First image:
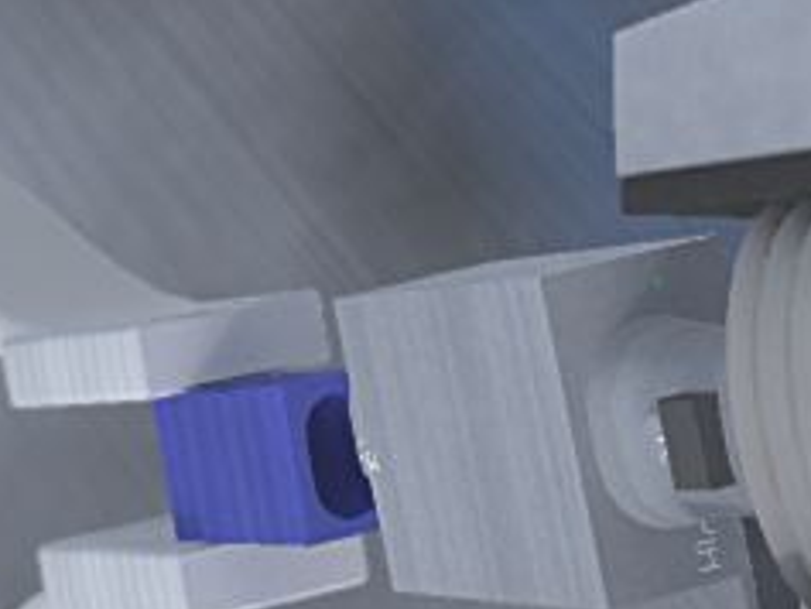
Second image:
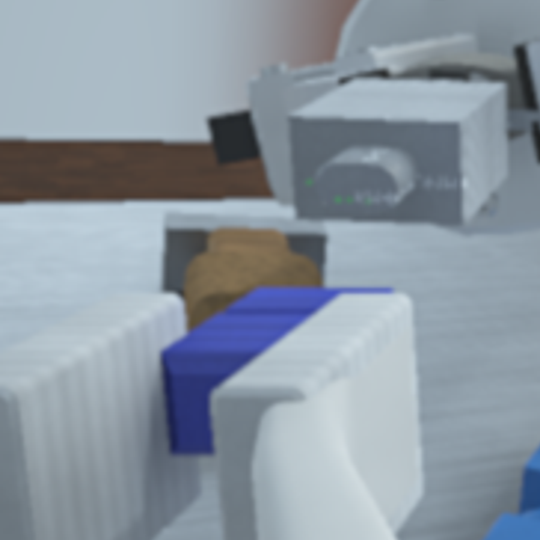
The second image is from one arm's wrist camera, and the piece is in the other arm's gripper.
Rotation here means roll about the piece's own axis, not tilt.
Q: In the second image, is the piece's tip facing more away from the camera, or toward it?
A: Toward
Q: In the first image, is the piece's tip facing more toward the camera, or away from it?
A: Away
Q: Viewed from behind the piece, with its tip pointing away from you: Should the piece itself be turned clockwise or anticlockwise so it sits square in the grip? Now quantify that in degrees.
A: Clockwise, 12 degrees
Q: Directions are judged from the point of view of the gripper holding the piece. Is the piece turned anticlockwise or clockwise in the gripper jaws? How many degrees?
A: Anticlockwise, 12 degrees
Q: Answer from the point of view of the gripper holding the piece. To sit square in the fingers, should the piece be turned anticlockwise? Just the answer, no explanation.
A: No
